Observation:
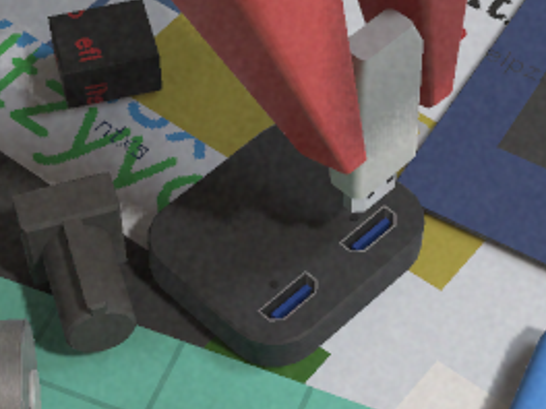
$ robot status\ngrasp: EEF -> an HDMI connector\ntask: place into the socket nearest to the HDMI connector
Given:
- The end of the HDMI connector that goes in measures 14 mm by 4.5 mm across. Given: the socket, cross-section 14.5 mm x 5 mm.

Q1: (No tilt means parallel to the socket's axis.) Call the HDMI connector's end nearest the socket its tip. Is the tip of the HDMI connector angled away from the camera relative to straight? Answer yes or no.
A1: no

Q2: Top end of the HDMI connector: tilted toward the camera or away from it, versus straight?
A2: Away

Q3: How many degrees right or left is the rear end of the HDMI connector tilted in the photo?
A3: 2.2° left.
